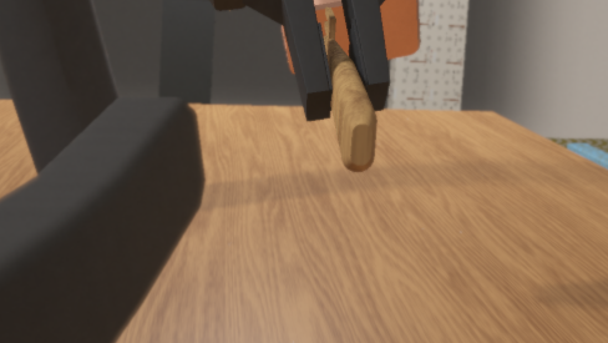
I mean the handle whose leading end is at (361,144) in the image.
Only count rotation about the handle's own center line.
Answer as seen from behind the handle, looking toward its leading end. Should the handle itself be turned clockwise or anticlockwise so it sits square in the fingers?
Clockwise
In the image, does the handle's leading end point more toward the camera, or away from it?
Toward
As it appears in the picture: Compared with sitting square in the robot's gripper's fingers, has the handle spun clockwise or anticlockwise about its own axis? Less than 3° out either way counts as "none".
Clockwise
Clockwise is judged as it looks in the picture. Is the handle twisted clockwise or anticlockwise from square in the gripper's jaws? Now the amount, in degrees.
10° clockwise
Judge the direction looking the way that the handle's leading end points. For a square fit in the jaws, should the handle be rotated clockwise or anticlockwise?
Clockwise
